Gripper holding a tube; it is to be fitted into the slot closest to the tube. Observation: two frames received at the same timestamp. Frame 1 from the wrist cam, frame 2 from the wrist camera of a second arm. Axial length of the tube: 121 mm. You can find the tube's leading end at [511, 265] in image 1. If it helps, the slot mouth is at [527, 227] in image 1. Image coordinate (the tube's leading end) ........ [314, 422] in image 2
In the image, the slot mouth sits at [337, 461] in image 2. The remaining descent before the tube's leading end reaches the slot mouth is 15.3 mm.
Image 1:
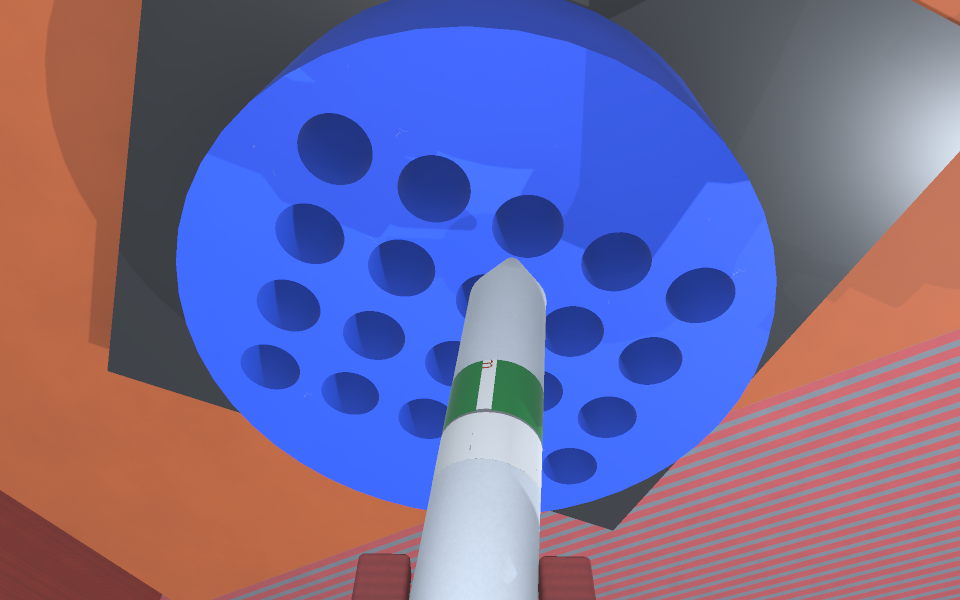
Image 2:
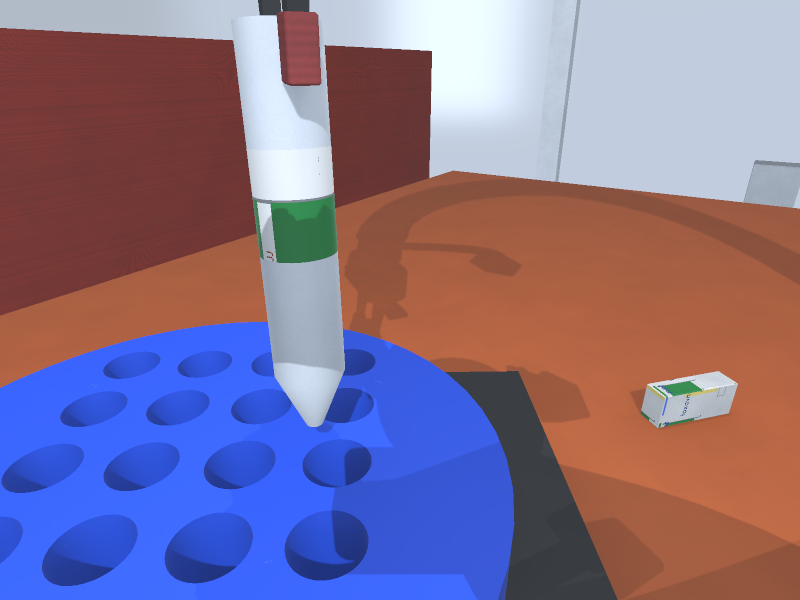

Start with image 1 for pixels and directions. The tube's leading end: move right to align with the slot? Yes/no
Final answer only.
yes
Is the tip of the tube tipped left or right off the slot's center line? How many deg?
2° right
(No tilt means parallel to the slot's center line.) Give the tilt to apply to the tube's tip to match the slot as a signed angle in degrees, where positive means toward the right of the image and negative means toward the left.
-2°
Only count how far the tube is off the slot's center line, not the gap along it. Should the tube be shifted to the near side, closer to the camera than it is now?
Yes
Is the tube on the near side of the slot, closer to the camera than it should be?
No
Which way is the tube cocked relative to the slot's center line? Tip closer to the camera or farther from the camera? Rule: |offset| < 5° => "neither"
neither
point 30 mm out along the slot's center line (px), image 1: [528, 276]
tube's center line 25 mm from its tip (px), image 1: [506, 310]
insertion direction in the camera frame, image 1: [0.06, -0.58, 0.81]
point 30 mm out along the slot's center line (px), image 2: [332, 389]
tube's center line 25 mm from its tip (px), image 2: [308, 356]
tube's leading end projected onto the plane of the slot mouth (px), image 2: [317, 457]
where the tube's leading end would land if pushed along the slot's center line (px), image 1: [512, 241]
